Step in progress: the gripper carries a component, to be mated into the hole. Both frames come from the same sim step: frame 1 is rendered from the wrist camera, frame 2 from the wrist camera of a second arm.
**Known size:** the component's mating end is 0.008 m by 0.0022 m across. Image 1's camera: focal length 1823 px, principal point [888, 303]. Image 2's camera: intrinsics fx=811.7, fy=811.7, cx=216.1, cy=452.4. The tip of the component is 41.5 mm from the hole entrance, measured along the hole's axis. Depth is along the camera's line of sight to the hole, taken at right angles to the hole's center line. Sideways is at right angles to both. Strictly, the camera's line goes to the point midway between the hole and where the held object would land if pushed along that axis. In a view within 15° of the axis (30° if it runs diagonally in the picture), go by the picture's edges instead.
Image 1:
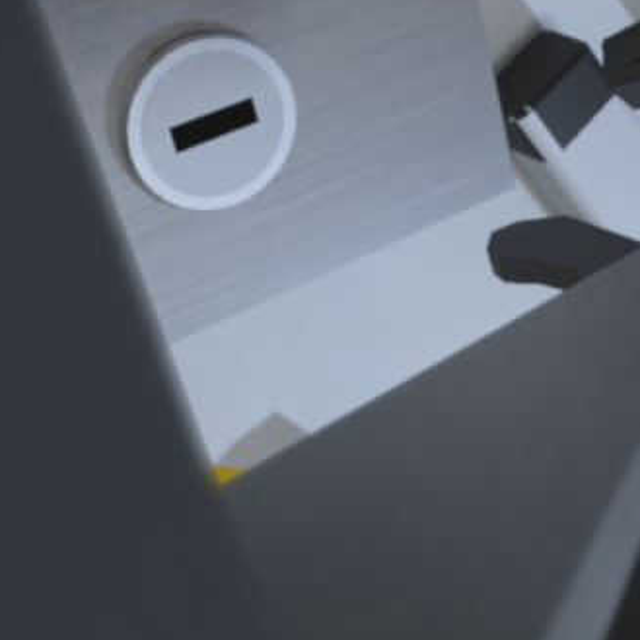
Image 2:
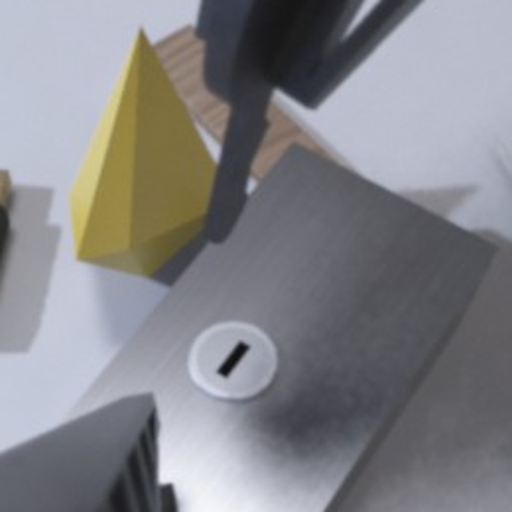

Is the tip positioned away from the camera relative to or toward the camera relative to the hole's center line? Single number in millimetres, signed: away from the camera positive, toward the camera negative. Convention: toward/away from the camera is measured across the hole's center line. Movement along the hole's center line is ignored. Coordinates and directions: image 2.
-2.8
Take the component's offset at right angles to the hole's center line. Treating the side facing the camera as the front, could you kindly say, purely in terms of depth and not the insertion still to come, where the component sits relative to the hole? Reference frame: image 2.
In front of it
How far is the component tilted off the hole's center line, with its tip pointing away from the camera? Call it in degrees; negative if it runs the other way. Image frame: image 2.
0
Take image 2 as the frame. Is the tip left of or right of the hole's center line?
left
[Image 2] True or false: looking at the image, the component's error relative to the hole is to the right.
False
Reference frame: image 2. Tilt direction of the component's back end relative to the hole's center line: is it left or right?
right
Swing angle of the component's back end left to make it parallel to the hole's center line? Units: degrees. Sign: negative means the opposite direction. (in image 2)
10
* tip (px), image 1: [508, 238]
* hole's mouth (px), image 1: [214, 124]
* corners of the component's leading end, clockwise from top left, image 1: [491, 231], [517, 220], [524, 245], [498, 256]
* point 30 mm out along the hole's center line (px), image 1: [390, 213]
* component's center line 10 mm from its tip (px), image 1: [571, 263]
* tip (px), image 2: [220, 234]
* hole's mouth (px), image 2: [233, 359]
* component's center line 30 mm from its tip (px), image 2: [265, 64]
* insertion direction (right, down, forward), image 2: [0.01, 0.38, 0.93]
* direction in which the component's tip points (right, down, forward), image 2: [-0.16, 0.37, 0.92]
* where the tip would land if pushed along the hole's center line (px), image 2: [221, 372]
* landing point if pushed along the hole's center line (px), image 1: [250, 114]
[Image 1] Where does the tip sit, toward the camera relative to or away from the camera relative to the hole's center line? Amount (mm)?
away, 2.8 mm
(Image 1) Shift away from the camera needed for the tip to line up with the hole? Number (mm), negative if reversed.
-2.8
